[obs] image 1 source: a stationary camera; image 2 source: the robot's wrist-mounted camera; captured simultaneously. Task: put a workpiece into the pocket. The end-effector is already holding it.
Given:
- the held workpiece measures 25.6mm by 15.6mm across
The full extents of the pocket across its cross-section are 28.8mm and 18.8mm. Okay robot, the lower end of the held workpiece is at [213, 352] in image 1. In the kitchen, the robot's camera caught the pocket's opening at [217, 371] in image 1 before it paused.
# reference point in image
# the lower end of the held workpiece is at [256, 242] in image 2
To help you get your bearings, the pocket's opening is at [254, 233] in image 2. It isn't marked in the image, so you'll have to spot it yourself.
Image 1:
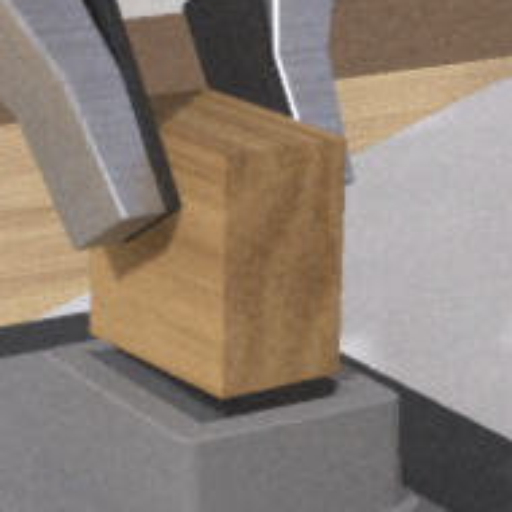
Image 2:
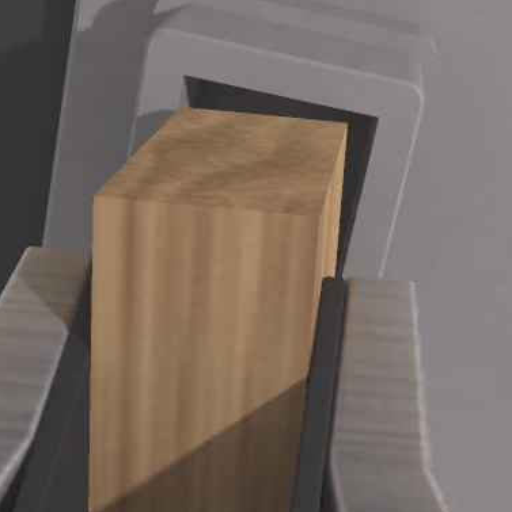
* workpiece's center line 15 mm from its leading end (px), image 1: [214, 223]
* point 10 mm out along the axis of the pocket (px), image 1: [213, 286]
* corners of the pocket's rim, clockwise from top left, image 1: [84, 352], [231, 324], [355, 391], [201, 424]
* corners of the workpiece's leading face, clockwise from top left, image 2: [181, 106], [347, 122], [327, 369], [171, 355]
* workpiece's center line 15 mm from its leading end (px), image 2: [228, 307]
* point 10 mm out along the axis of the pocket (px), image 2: [240, 276]
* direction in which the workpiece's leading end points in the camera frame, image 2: [0.00, -0.27, 0.96]
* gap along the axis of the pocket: 2.4 mm
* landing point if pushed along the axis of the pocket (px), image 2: [259, 233]
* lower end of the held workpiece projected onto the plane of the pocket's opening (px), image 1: [213, 372]

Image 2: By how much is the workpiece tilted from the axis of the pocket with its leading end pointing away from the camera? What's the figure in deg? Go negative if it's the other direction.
1.8

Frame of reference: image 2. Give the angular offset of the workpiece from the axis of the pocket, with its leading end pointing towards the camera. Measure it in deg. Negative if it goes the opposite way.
-1.8

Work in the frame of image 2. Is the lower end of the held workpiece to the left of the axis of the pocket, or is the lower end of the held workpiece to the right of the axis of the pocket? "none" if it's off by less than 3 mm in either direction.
none

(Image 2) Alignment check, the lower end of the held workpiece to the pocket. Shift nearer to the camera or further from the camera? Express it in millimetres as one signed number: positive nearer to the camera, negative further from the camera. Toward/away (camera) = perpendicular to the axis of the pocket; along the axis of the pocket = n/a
-0.2

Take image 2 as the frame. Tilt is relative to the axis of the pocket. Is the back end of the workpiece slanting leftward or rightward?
It slants leftward.

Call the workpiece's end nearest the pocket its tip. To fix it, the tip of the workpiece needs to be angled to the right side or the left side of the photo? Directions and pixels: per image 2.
It needs to be angled to the left side.

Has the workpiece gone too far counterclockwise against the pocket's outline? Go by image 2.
Yes
